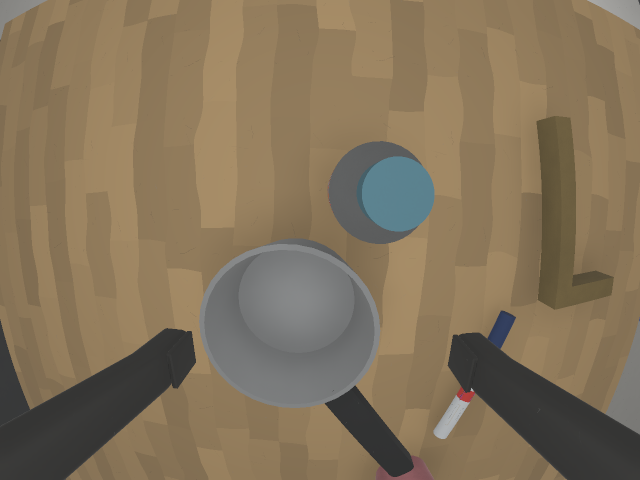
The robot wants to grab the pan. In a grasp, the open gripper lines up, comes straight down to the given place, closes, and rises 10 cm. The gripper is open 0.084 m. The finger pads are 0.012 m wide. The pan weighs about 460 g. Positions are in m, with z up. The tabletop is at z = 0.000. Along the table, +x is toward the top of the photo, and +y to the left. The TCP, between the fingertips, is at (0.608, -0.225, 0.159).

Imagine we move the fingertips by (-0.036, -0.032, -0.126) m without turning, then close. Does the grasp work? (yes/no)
yes
